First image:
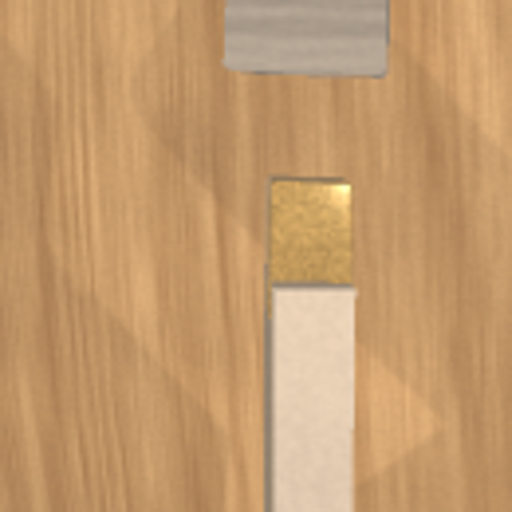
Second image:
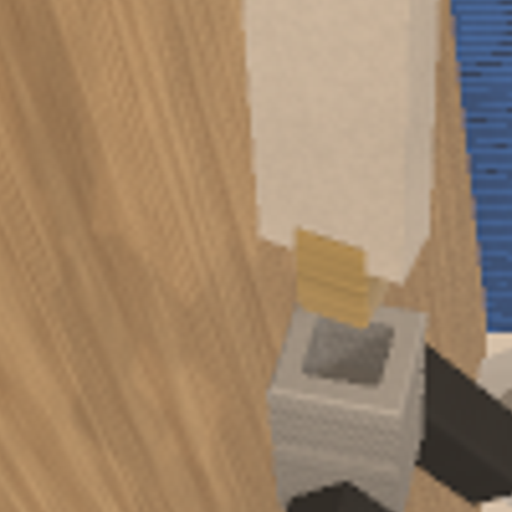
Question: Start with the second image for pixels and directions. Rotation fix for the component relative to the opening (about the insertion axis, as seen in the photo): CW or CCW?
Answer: CCW
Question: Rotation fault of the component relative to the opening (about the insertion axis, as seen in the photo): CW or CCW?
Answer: CW
